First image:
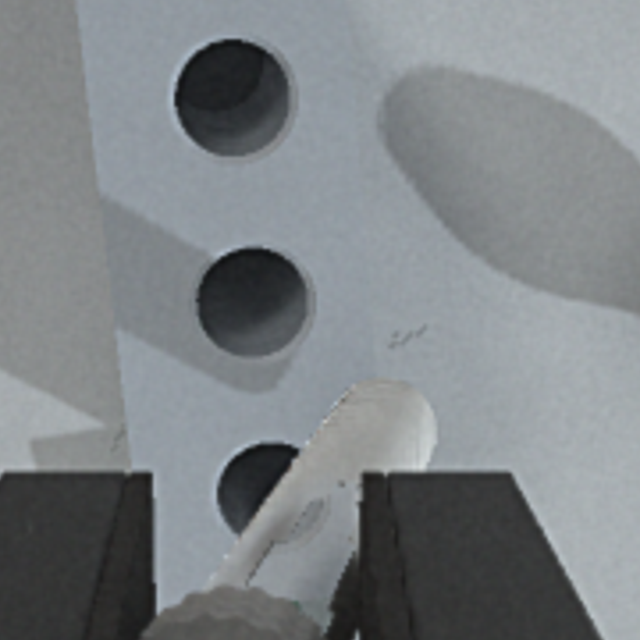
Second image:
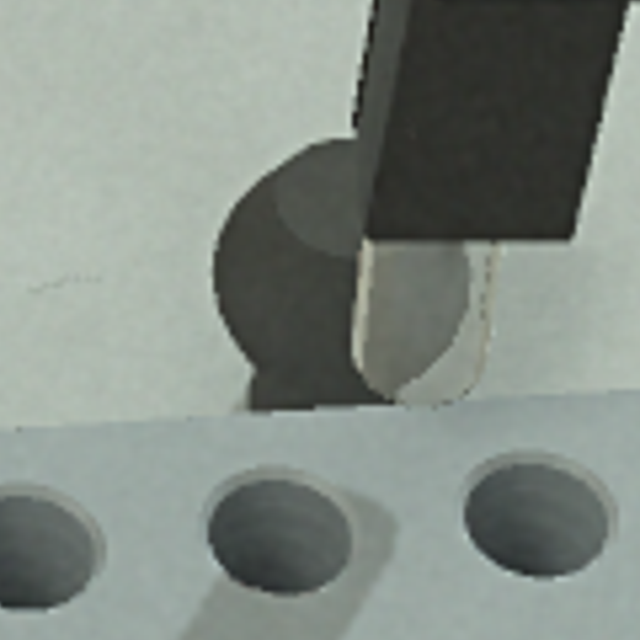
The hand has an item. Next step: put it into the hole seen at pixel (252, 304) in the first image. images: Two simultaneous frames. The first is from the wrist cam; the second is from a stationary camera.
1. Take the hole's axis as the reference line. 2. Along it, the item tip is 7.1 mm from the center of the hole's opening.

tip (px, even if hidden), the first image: (383, 428)
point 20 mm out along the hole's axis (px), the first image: (266, 349)
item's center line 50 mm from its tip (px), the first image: (313, 554)
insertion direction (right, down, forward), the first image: [-0.08, -0.31, 0.95]
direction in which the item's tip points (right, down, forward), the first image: [0.15, -0.24, 0.96]
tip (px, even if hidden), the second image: (419, 351)
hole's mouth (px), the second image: (281, 531)
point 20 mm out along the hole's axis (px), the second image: (304, 373)
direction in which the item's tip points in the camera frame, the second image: [0.09, 0.50, 0.86]
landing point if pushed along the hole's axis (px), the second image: (410, 407)
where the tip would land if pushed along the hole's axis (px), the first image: (374, 410)

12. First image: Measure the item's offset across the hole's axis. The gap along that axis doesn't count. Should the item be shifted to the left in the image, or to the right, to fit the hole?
It should be shifted to the left.

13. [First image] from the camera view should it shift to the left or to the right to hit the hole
to the left

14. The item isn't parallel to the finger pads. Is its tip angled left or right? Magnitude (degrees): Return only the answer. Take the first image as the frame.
right, 9°

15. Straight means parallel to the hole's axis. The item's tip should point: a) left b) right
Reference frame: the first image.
a

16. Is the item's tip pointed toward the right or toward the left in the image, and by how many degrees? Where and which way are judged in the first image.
Toward the right, 13°

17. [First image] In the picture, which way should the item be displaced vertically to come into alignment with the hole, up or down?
Up

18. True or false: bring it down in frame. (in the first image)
False

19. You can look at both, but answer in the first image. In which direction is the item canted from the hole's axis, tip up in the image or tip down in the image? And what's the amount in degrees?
down, 4°

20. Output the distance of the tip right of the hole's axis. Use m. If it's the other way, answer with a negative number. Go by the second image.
0.0086

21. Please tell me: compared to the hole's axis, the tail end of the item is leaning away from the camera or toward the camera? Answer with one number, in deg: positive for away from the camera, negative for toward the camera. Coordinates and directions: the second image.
-14

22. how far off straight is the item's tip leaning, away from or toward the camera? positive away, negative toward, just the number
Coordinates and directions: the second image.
+14°
